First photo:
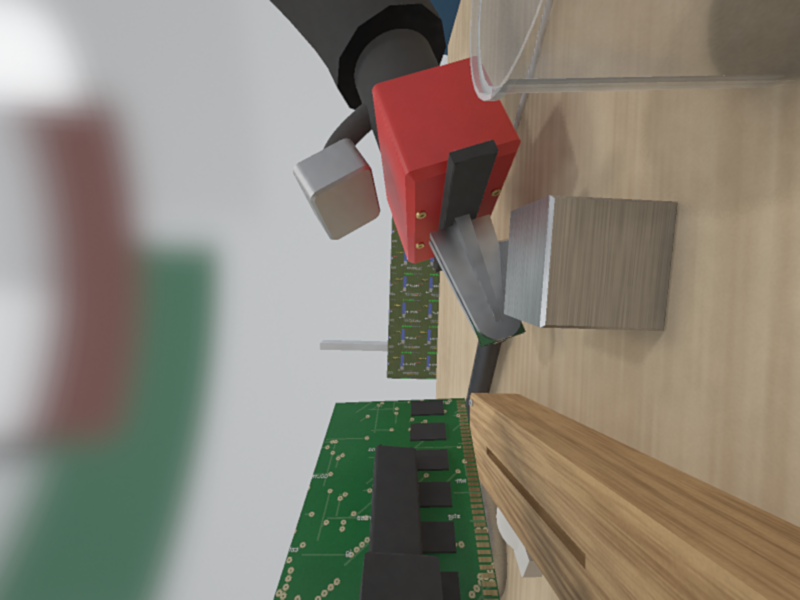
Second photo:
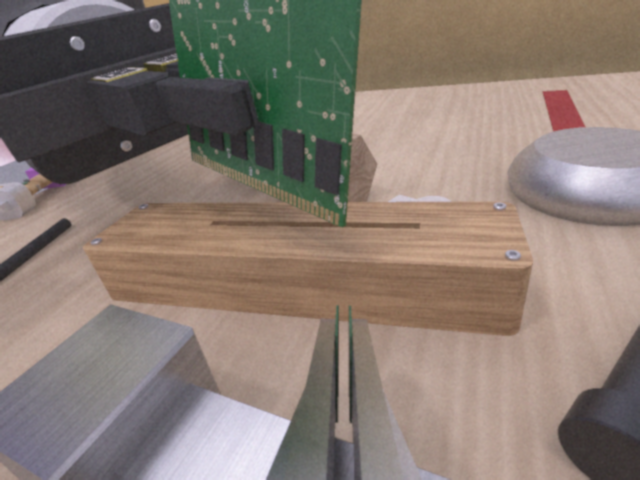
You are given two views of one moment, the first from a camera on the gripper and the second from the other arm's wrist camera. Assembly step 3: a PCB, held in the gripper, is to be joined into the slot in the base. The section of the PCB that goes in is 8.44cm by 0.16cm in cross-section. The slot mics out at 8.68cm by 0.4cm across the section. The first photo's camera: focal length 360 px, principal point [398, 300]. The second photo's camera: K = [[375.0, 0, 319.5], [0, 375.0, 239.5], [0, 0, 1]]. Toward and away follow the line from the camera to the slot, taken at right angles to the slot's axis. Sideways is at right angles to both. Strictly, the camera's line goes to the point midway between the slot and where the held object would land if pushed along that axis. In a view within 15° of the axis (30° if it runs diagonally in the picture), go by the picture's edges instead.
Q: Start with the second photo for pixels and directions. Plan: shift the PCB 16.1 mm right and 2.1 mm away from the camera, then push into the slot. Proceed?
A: No. Tilt the PCB's back end 10 deg left, pivoting on its leading end. Turn it 28 deg counterclockwise, as seen from its back end. Then make that move, and push it straight in.

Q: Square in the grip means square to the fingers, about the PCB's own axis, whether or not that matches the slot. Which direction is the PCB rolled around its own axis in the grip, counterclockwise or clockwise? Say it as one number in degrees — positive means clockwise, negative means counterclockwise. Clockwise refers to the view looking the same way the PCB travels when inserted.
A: 1
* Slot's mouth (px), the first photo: [520, 488]
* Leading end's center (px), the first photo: [479, 479]
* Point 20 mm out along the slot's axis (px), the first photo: [469, 488]
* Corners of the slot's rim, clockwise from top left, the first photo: [486, 446], [585, 554], [585, 570], [486, 454]
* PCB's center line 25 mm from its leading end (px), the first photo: [407, 481]
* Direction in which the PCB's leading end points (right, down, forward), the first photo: [0.99, -0.06, -0.09]
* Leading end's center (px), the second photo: [255, 187]
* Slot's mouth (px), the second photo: [306, 224]
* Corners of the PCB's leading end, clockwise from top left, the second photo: [194, 162], [197, 161], [341, 224], [337, 226]
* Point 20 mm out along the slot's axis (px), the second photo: [298, 177]
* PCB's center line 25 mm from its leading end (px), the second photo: [250, 116]
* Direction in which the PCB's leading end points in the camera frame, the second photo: [-0.03, 0.87, 0.49]
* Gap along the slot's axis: 20.2 mm
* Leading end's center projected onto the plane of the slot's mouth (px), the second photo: [266, 235]
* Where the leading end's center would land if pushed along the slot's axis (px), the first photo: [536, 480]
